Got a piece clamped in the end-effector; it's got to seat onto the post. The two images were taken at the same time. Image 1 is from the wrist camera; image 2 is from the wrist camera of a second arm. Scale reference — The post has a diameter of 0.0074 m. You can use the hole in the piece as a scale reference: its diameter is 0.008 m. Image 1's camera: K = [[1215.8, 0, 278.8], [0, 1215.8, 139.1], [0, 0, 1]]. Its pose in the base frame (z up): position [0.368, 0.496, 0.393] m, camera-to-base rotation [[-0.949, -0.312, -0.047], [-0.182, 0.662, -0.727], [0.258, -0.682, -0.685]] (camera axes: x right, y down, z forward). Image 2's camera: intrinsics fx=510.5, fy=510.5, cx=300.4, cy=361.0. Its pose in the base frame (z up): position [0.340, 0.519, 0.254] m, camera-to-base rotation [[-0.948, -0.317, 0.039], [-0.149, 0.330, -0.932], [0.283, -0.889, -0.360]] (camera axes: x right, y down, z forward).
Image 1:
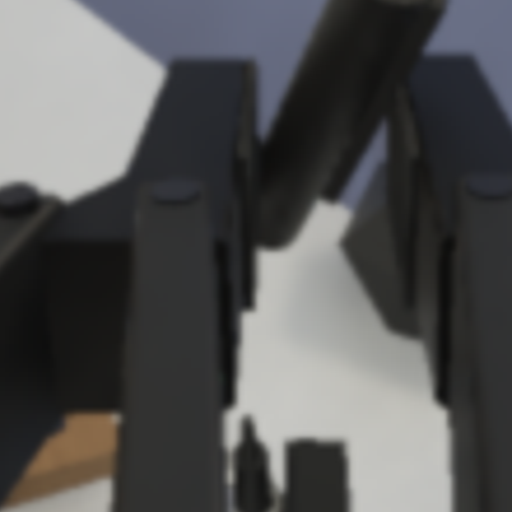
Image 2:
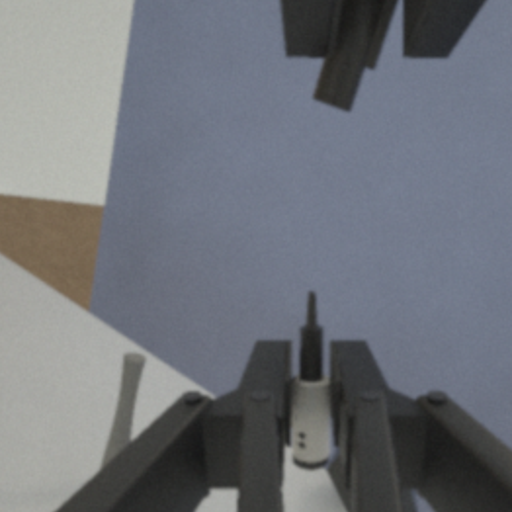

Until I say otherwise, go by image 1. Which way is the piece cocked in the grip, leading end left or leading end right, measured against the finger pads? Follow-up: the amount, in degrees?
Left, 18°

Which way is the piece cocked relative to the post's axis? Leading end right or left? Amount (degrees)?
Left, 17°

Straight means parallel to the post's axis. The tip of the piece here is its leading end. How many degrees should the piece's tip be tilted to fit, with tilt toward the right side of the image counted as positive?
17°

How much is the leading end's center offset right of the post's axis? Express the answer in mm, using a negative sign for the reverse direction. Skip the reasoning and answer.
+4.6

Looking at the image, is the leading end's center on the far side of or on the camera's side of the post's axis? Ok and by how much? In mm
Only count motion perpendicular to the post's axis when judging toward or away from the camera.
Far side, 1.1 mm

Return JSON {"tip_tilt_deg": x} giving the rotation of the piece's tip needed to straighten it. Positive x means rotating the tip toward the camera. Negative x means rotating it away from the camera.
{"tip_tilt_deg": 10}

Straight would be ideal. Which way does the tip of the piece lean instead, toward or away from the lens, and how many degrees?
Away from the lens, 10°
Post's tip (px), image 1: (247, 419)
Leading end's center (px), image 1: (265, 221)
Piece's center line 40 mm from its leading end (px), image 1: (358, 34)
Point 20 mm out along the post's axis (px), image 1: (242, 345)
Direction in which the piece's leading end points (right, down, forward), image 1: [-0.28, 0.59, 0.76]
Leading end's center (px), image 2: (331, 105)
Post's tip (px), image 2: (311, 291)
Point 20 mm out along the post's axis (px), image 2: (312, 216)
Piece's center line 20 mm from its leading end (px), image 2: (360, 13)
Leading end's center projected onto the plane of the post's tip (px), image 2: (327, 290)
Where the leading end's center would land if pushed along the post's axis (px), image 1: (274, 412)

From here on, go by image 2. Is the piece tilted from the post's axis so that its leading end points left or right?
Left
